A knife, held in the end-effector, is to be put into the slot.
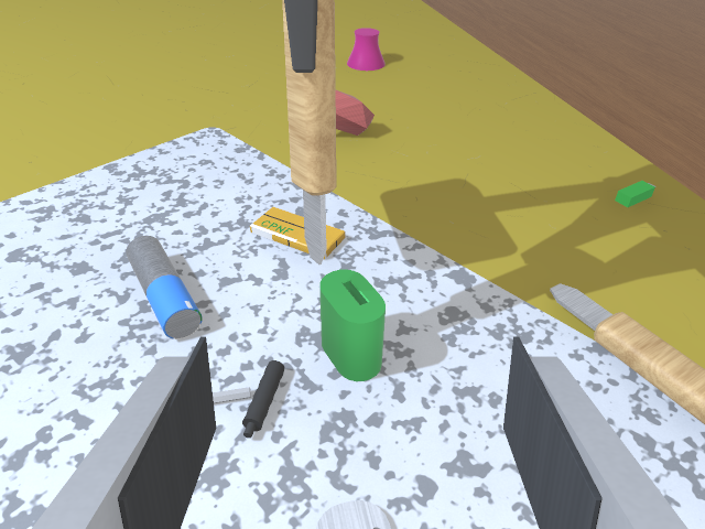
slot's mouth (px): (355, 291)
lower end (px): (315, 260)
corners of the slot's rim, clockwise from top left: (342, 282), (349, 279), (367, 301), (360, 304)
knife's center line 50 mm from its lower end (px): (312, 140)
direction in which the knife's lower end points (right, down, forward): [-0.01, 0.89, 0.46]
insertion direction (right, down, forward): [-0.02, 0.78, 0.62]
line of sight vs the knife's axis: 61.6 degrees
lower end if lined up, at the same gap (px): (355, 259)
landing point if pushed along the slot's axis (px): (317, 293)

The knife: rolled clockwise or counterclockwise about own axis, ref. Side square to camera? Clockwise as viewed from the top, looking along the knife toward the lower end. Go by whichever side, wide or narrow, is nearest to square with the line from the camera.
counterclockwise

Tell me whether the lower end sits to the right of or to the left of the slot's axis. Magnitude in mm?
left, 16.1 mm

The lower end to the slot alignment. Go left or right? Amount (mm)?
right, 16.1 mm

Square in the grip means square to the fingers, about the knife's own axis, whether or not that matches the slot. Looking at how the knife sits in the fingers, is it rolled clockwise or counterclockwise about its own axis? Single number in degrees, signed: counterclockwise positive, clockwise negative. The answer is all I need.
31.8

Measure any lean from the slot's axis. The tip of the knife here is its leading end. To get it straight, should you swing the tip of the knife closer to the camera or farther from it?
farther

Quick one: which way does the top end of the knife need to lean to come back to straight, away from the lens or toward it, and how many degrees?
Toward the lens, 10.9°

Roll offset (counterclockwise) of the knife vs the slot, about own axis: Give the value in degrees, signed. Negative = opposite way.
2.4
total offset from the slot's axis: 16.1 mm
